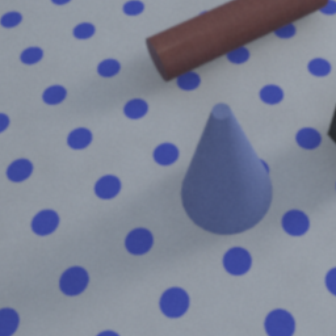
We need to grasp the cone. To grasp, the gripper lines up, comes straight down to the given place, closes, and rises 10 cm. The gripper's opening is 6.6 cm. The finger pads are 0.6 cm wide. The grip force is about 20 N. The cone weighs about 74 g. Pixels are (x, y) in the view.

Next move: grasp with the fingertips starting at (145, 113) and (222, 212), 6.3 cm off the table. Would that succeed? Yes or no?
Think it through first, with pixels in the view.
Way in: clear.
Between the pads: nothing. They close 0.8 cm to the side of it.
Answer: No
